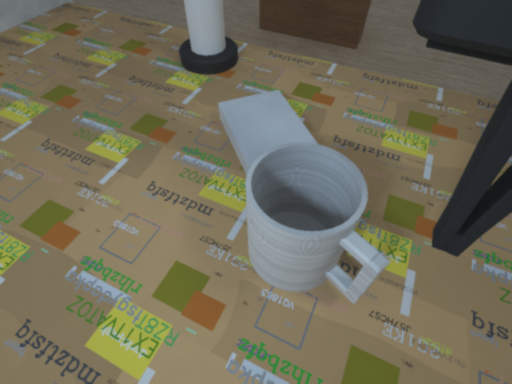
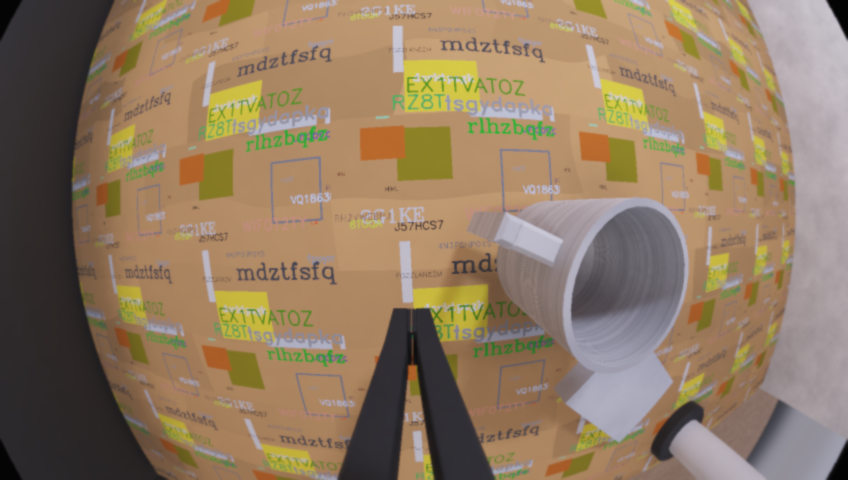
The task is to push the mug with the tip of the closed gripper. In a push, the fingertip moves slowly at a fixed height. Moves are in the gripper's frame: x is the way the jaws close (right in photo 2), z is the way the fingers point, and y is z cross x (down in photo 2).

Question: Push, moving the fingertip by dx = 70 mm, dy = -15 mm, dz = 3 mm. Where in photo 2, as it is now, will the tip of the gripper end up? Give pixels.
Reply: (562, 286)

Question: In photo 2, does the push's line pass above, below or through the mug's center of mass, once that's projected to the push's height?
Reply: Through it

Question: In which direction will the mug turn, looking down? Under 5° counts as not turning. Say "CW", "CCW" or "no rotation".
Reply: no rotation

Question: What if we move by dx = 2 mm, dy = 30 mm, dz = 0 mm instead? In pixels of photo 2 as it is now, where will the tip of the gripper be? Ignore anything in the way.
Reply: (417, 374)

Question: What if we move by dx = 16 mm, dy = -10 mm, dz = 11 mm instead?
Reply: (447, 293)
